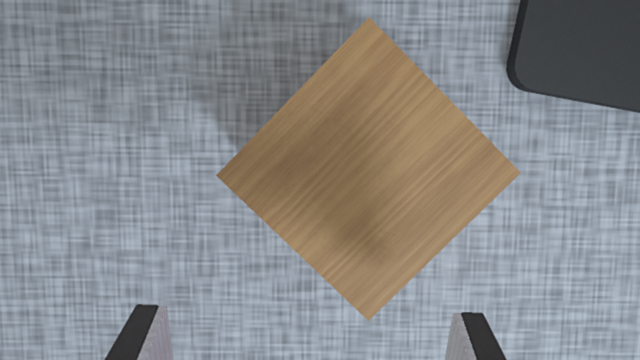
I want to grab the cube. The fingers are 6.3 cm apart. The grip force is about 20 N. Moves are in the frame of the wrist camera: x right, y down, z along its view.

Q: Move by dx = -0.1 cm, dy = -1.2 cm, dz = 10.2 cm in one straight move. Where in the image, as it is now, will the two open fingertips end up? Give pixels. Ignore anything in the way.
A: (236, 241) and (387, 245)

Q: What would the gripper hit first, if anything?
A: The cube

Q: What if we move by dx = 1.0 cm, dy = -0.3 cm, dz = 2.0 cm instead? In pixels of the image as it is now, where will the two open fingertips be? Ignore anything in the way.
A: (228, 310) and (464, 315)

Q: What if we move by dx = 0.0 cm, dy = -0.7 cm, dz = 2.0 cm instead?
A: (192, 294) and (428, 300)

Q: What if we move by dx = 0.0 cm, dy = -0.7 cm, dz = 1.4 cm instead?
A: (186, 300) and (433, 306)
